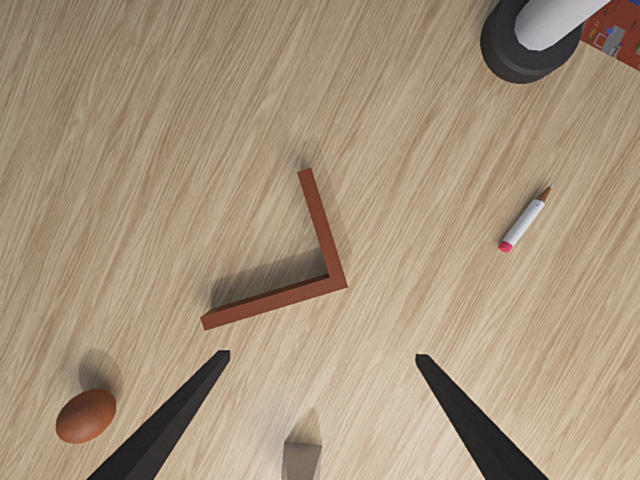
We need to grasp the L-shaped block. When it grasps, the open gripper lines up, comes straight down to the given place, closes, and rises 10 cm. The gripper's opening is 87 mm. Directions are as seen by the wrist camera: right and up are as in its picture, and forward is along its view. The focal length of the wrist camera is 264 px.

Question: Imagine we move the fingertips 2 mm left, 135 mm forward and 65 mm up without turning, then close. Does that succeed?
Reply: No
